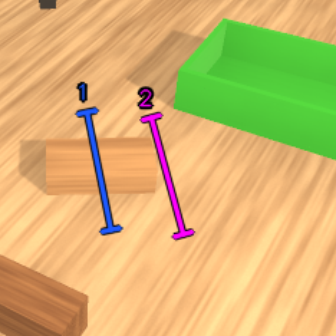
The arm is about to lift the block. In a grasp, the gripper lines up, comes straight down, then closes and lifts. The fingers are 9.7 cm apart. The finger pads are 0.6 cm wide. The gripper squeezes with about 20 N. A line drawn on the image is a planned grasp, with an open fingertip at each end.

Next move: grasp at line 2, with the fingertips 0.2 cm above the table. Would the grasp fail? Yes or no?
Yes
